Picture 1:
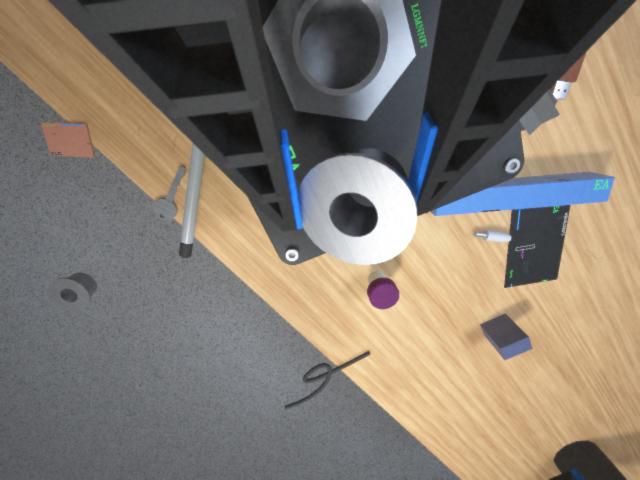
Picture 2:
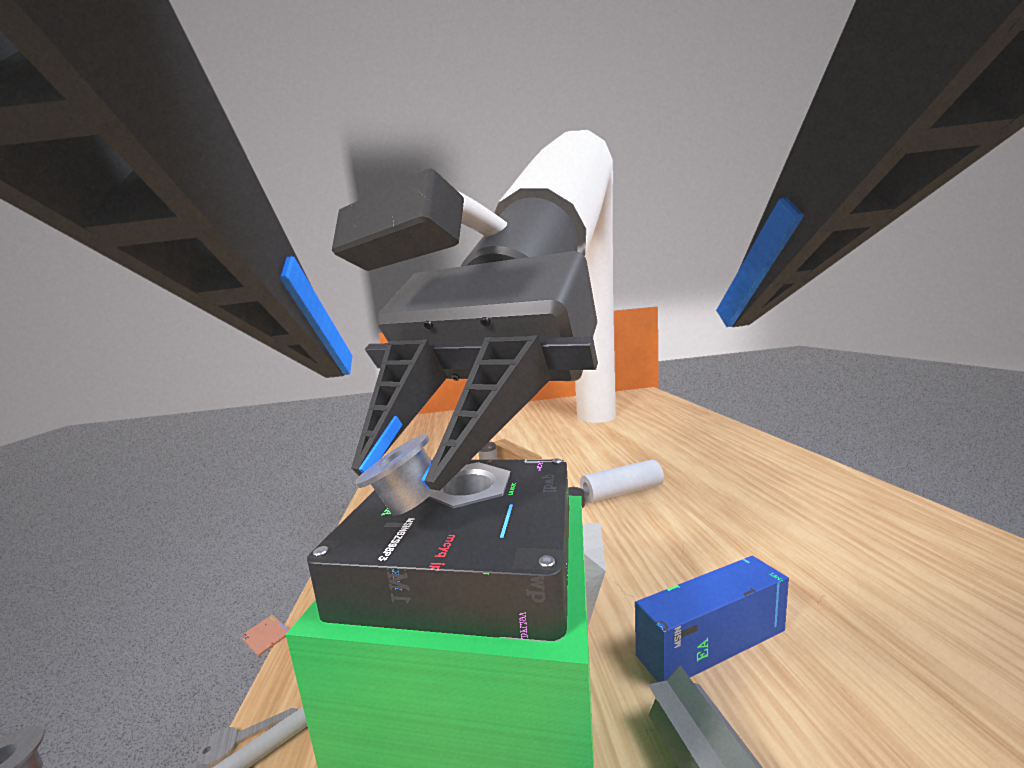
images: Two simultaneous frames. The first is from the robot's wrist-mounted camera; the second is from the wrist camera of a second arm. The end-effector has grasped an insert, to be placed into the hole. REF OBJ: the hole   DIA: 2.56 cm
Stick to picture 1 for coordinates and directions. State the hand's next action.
Tilt the insert's top 23.2° right and 11.9° toward the top of the picture, pivoting on its leading end. Shift the insert 8 mm left and 42 mm toward the top of the picture. Then slide it straight in.
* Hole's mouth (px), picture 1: [340, 42]
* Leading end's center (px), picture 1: [368, 187]
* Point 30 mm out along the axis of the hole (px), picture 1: [356, 15]
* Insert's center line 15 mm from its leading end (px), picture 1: [356, 208]
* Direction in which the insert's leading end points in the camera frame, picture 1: [0.34, -0.56, 0.76]
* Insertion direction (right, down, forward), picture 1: [-0.06, -0.40, 0.91]
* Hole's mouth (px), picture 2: [467, 481]
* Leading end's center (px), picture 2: [417, 494]
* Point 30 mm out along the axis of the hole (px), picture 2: [460, 426]
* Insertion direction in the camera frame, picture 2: [0.09, 0.97, 0.20]
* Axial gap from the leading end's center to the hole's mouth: 15 mm
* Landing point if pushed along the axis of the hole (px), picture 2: [422, 527]
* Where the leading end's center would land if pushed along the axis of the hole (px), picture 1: [360, 177]
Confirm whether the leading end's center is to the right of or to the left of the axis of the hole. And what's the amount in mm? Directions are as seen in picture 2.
Left, 23 mm
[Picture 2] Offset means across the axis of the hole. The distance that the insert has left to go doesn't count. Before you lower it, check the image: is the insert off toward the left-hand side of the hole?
Yes
